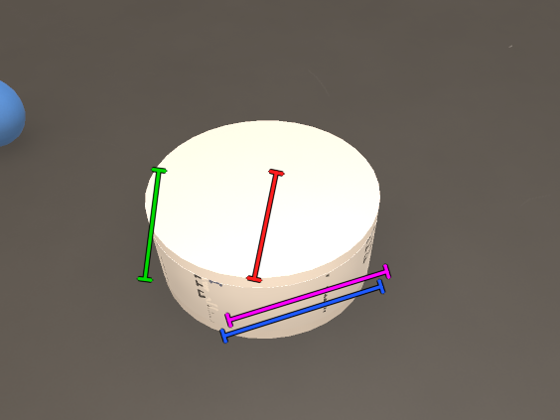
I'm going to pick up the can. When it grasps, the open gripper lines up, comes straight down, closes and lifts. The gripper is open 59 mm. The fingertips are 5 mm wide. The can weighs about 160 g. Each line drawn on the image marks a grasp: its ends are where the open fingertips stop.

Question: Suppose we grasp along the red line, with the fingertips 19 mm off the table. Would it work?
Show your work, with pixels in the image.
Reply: Open fingertips: (254, 279) and (276, 172)
Way in: a finger hits the can at (270, 139).
Answer: No.
